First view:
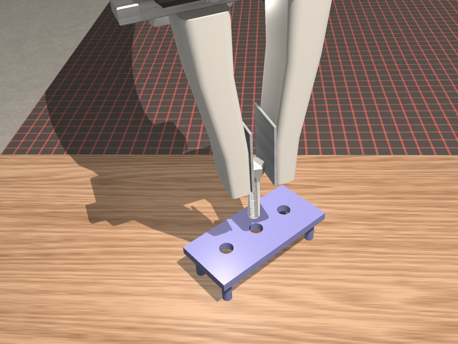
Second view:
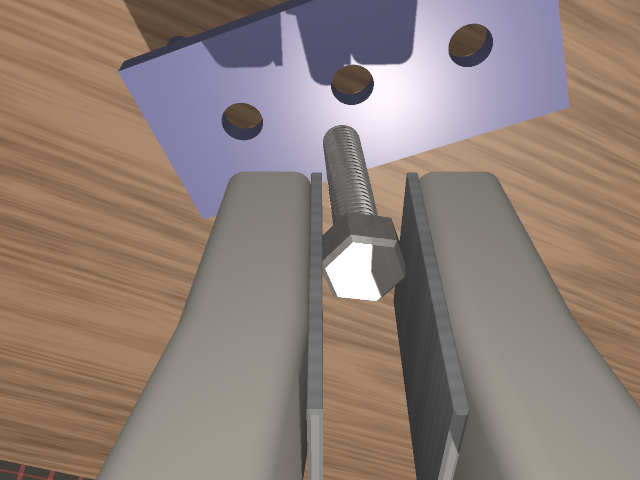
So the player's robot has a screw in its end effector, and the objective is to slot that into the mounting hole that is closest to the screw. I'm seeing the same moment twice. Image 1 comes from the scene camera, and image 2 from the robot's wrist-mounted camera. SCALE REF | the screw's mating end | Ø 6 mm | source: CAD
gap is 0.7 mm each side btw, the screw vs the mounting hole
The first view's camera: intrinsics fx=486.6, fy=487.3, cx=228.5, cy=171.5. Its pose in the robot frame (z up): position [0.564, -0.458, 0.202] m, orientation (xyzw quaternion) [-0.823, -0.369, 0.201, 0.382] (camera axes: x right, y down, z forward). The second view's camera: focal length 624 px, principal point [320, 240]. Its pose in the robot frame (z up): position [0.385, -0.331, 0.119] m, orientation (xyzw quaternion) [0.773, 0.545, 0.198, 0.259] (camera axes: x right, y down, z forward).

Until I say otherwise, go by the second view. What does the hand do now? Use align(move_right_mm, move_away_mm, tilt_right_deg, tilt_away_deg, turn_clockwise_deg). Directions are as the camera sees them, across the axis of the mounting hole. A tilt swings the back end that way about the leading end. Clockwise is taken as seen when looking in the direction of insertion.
align(3.0, -2.9, -2, 1, 0)
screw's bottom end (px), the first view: [253, 215]
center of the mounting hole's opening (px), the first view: [256, 228]
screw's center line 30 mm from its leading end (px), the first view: [254, 166]
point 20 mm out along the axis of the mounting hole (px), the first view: [255, 199]
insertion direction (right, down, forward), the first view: [0.05, 0.78, 0.63]
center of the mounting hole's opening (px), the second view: [352, 85]
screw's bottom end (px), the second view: [341, 141]
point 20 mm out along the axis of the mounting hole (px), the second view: [361, 143]
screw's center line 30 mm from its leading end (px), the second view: [362, 260]
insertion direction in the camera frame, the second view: [-0.02, -0.62, 0.79]
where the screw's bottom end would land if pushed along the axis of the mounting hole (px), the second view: [337, 103]
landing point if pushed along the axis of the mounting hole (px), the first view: [254, 233]
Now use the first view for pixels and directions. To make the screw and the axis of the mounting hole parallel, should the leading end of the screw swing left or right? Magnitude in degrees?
right, 1°
